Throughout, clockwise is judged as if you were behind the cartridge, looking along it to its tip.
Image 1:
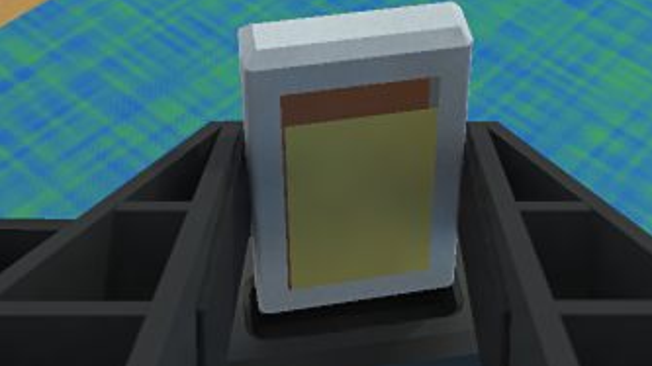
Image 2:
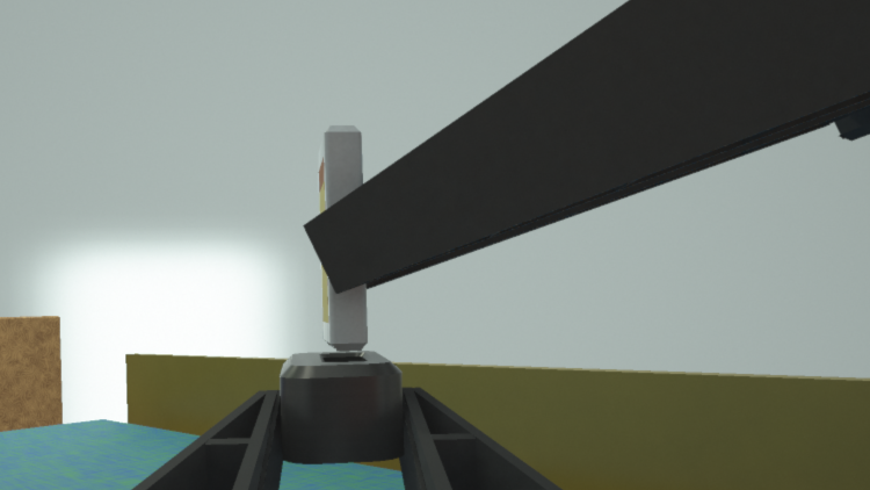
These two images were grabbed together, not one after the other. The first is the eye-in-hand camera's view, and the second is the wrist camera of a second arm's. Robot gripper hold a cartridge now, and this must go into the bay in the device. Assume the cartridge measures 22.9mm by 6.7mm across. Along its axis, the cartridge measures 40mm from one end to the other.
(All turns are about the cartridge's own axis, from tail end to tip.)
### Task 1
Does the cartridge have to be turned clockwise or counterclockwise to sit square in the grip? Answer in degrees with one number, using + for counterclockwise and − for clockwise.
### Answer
-10.4

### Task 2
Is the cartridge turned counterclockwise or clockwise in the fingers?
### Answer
counterclockwise
